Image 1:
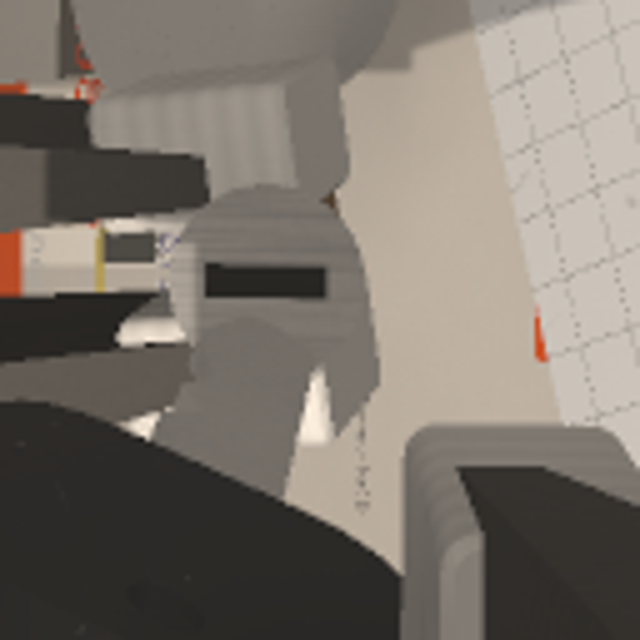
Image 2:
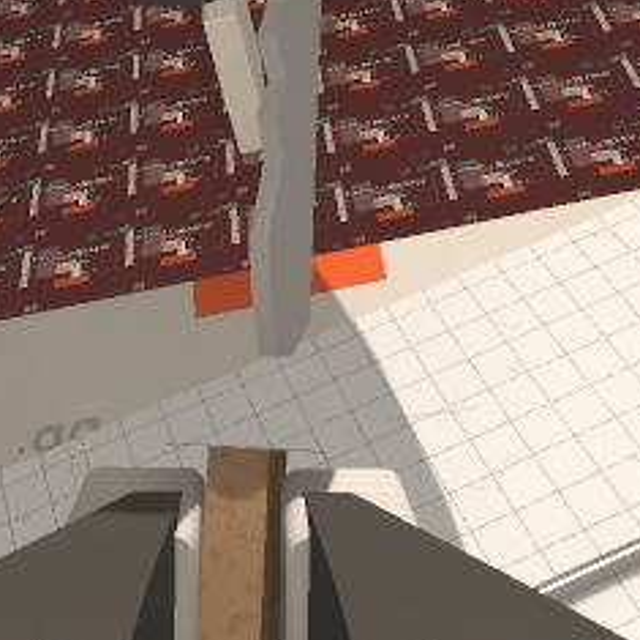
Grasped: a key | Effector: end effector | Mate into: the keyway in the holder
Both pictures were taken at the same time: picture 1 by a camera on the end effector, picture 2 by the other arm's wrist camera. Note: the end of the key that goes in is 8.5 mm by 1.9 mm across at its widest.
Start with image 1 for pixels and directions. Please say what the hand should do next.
Tilt the key's tail end 5 deg to the right, pivoting on its leading end. Roll it 22 deg anticlockwise, as seen from its tail end. Shift the key 0.6 mm to the right and 1.9 mm toward the top of the picture. Then push it straight in.
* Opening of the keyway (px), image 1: [266, 281]
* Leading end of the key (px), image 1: [258, 333]
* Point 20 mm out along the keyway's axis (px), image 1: [268, 354]
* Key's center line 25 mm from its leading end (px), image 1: [220, 444]
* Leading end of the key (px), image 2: [275, 356]
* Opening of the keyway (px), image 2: [249, 448]
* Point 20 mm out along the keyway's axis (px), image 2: [262, 214]
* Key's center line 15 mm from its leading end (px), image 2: [282, 181]
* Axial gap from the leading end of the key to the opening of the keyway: 7.6 mm
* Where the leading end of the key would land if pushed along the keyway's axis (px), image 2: [270, 449]
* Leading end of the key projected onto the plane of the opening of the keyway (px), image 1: [258, 306]
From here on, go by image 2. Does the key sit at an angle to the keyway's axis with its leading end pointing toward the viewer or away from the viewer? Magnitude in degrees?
5 deg away
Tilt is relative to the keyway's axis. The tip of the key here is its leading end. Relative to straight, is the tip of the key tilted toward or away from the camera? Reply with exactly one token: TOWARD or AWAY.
AWAY
